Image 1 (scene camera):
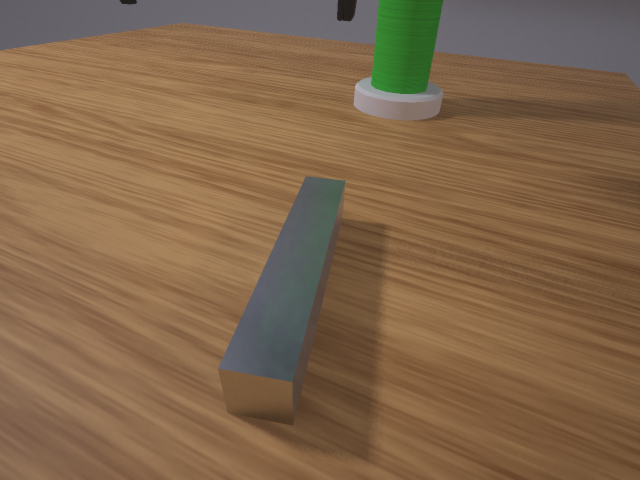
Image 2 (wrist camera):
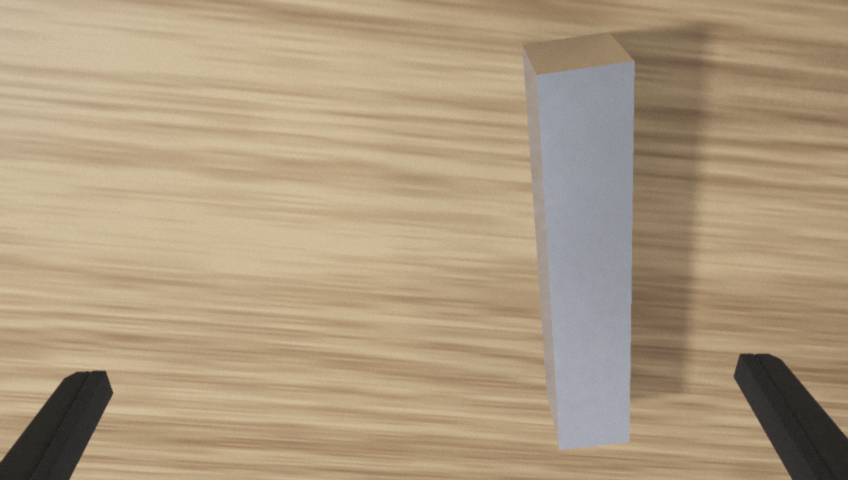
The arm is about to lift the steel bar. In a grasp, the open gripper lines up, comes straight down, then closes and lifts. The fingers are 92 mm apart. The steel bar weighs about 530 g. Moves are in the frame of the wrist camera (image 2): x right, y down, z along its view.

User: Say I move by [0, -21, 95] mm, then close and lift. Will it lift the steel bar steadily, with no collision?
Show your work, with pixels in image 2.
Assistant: Open fingertips: [259, 239] and [584, 231]
Their height above the table: 10 mm
Way in: a finger hits the steel bar at [602, 251].
Answer: No
